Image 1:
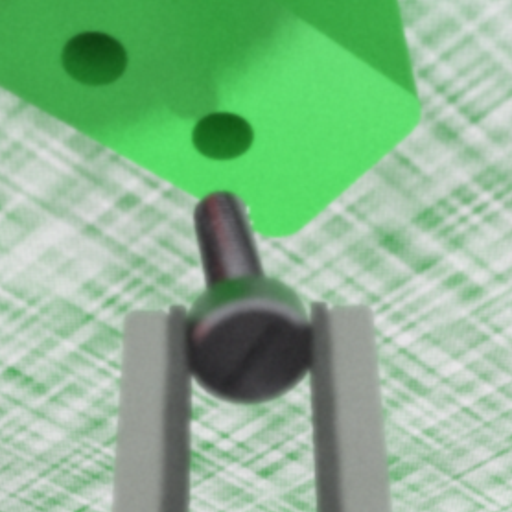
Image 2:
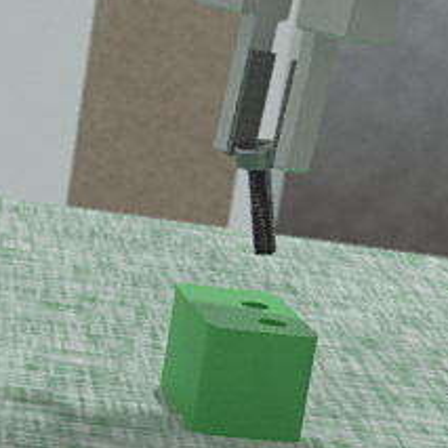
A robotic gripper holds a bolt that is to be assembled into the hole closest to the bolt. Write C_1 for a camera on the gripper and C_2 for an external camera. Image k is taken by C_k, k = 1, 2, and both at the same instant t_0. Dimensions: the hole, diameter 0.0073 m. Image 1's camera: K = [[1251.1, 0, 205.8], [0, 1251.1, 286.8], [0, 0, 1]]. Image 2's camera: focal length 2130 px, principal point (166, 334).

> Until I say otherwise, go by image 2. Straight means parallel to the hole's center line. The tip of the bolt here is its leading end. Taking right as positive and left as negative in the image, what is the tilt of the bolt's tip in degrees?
13°

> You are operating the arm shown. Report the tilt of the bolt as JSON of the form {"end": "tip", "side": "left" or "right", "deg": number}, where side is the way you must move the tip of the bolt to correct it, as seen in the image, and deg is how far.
{"end": "tip", "side": "left", "deg": 13}

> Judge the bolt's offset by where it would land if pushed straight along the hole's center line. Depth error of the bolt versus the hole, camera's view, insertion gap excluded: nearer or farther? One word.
nearer

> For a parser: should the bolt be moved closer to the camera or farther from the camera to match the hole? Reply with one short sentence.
It should be moved farther from the camera.

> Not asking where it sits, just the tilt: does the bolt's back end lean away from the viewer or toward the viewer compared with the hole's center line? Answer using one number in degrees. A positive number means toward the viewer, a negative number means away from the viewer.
9

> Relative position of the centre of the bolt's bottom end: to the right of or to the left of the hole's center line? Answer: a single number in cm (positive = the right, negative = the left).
0.0

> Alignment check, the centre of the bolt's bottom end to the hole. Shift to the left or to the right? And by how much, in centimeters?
0.0 cm
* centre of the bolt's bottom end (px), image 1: (220, 213)
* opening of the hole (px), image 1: (222, 136)
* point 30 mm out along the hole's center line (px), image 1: (229, 329)
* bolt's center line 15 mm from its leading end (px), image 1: (236, 284)
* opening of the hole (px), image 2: (255, 305)
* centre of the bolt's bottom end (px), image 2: (264, 252)
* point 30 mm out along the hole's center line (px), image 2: (275, 186)
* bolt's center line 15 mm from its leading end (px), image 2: (260, 194)
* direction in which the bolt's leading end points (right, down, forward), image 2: [0.08, 0.93, 0.36]
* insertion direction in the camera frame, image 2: [-0.15, 0.96, 0.22]
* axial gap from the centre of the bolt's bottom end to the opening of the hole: 1.4 cm
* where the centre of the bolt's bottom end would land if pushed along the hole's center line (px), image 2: (255, 305)
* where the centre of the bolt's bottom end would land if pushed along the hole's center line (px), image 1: (217, 133)

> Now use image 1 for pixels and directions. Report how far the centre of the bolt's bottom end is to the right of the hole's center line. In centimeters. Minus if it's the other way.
-0.1
